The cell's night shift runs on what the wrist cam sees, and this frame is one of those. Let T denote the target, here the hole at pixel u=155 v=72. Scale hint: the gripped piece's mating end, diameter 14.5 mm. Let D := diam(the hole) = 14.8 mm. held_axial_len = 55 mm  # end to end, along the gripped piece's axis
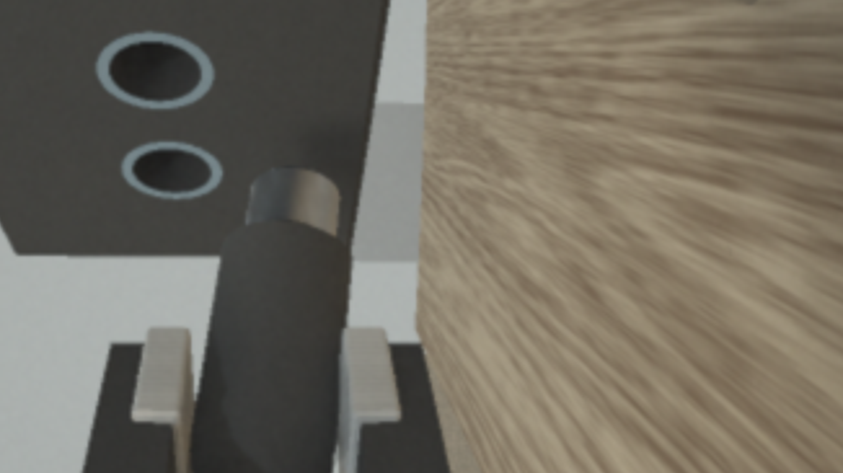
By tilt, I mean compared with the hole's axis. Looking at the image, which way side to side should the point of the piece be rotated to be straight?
Left
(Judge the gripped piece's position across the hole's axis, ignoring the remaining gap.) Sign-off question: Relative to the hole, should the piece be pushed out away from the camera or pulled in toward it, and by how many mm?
In toward the camera, 14.4 mm
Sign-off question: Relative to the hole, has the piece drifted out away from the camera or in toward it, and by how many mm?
Out away from the camera, 14.4 mm
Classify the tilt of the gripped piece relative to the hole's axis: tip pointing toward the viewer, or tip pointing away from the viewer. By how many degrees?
away, 1 degree
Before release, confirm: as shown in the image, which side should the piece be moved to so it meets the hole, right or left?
Left
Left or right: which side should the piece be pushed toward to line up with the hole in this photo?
left
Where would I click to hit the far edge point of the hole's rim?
(156, 101)
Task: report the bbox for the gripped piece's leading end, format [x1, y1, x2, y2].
[266, 165, 327, 200]
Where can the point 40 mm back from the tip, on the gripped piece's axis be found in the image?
(266, 413)
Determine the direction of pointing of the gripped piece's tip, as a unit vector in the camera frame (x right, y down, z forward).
[0.12, -0.86, 0.50]
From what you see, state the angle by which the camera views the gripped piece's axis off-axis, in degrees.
55 degrees
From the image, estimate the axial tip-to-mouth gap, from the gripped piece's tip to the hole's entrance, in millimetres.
10.3 mm
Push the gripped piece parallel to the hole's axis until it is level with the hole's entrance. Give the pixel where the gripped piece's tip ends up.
(296, 133)
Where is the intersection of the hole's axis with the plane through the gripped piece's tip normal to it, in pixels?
(149, 124)
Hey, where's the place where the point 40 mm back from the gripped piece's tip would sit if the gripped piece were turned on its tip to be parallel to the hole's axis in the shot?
(297, 418)
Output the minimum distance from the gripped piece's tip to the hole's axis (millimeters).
27.6 mm
